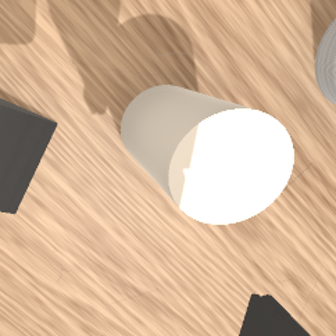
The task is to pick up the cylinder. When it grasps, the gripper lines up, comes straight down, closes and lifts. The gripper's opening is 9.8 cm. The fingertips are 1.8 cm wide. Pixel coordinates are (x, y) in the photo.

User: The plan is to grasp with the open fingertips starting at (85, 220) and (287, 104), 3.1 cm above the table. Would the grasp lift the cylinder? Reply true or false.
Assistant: true
